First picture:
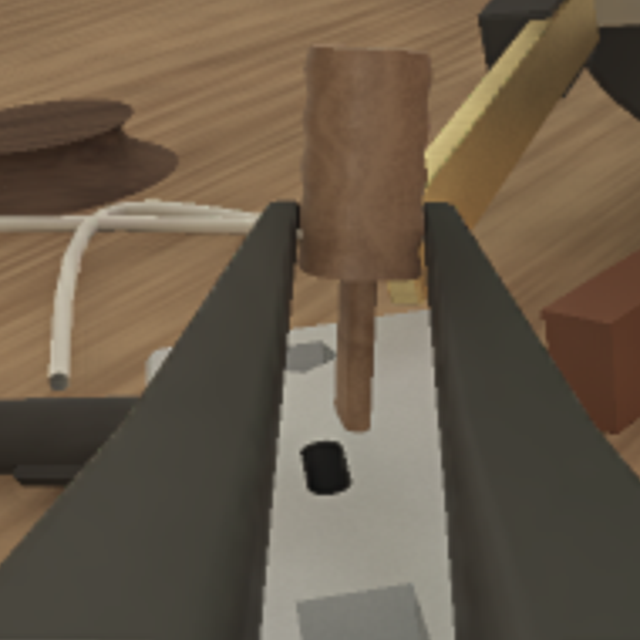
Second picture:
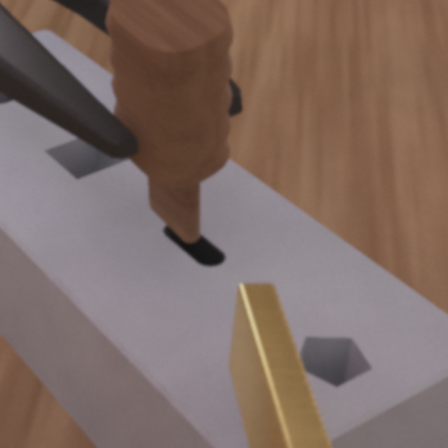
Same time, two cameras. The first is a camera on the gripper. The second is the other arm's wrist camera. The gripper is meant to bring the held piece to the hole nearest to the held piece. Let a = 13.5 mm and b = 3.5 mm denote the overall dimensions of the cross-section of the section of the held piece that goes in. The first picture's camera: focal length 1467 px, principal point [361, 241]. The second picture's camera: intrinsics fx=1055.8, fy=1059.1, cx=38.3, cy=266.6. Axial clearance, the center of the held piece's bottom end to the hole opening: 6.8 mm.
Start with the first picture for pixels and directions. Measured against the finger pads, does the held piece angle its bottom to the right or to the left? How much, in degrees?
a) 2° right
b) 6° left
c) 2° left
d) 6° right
c
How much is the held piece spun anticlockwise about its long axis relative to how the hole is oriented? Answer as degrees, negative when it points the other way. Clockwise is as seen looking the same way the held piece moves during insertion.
+2
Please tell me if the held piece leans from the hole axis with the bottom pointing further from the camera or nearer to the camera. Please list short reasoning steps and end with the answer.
If it were straight, the held piece would be seen about 64° from end-on
It's seen about 75° from end-on
Its back end leans 75 - 64 = 11° further from the camera, so its bottom points nearer to the camera
=> Nearer
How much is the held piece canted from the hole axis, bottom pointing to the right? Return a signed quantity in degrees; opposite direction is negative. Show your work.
Bottom at [351, 419]
30 mm back along its center line: [361, 197]
If it were straight, that would be at [326, 207]
The difference has a component of 37.2 px to the right
At about 7.73 px/mm, that's 37.2 / 7.73 = 4.8 mm
Its back end leans asin(4.8 / 30) = 9° that way, so its bottom points to the left
=> -9
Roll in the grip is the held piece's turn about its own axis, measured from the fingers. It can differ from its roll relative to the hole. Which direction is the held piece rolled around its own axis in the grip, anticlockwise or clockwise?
Anticlockwise
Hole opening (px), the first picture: [325, 466]
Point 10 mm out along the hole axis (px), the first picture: [317, 400]
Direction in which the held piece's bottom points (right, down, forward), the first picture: [-0.04, 0.99, 0.15]
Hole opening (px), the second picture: [193, 243]
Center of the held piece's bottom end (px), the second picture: [174, 220]
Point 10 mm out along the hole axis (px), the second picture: [195, 201]
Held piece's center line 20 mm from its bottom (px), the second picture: [172, 146]
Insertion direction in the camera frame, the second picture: [0.06, 0.78, 0.63]
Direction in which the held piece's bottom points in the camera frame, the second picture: [0.12, 0.61, 0.78]
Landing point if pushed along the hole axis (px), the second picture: [173, 249]
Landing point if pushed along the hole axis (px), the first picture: [357, 464]
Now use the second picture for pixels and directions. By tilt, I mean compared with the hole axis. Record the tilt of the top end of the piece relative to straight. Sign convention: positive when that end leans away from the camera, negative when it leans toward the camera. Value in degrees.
-14°
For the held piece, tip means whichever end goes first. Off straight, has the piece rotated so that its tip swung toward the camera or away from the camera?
Away from the camera
